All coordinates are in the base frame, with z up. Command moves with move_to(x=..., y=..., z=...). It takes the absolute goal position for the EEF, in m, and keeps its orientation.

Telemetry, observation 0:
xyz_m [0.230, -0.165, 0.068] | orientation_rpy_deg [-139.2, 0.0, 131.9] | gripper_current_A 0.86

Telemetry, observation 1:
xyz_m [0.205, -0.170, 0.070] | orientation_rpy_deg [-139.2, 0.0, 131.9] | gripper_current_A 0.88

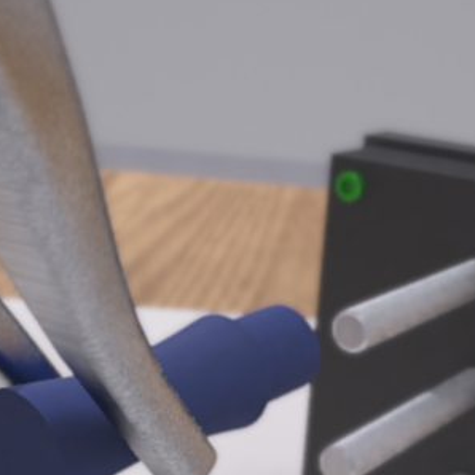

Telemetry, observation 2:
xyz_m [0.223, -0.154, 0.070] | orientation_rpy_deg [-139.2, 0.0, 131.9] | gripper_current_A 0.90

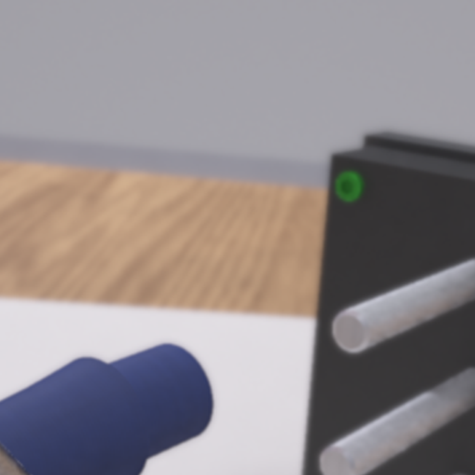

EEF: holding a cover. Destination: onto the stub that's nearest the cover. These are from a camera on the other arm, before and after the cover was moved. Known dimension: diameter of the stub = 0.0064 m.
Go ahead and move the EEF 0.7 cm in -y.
move_to(x=0.223, y=-0.161, z=0.070)
